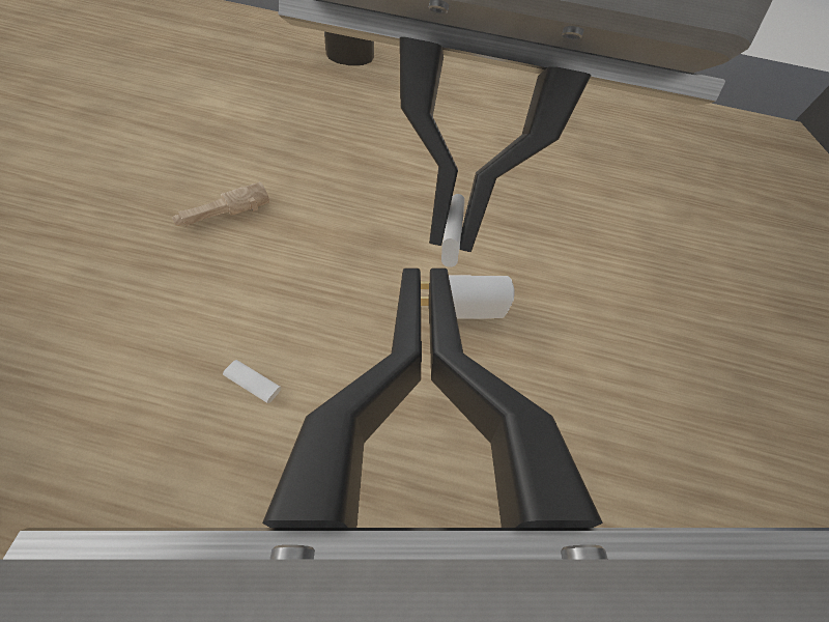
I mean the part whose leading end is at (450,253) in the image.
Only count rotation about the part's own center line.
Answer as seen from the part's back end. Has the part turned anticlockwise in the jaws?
no

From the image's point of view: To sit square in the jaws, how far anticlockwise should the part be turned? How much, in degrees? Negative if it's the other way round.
-9

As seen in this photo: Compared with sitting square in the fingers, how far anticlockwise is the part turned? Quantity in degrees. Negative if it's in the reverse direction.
9

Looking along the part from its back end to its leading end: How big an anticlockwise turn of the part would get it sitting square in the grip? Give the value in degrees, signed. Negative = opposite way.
9
